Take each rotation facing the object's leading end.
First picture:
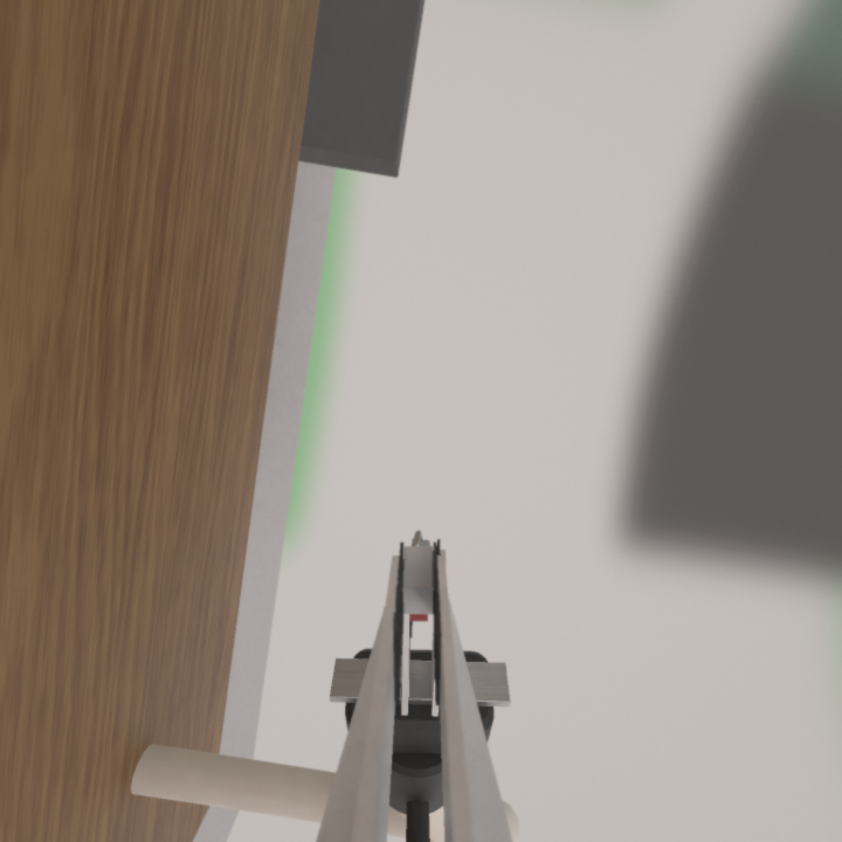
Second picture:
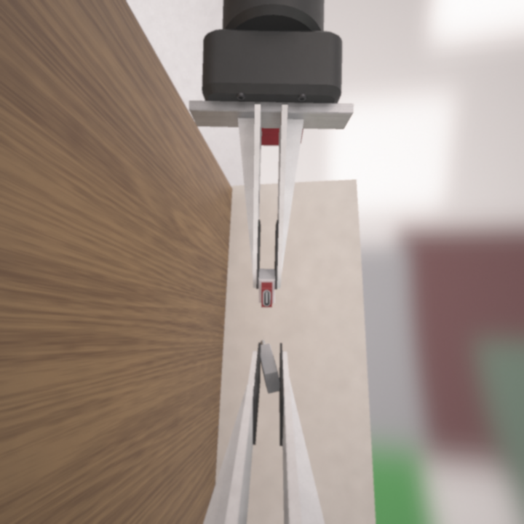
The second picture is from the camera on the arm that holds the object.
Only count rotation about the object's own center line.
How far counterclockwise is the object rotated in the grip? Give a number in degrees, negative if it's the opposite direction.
-9.5
